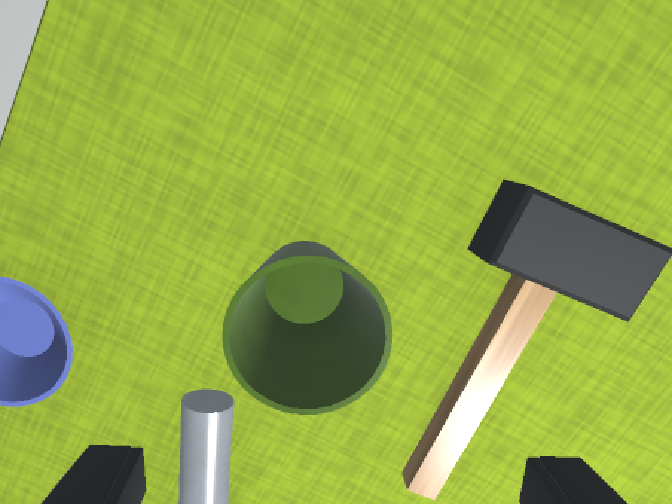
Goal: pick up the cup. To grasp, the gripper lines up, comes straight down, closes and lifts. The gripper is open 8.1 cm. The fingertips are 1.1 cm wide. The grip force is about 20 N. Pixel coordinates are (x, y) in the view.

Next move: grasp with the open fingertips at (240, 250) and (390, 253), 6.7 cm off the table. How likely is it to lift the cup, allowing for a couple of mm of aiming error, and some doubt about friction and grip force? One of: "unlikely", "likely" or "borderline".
unlikely
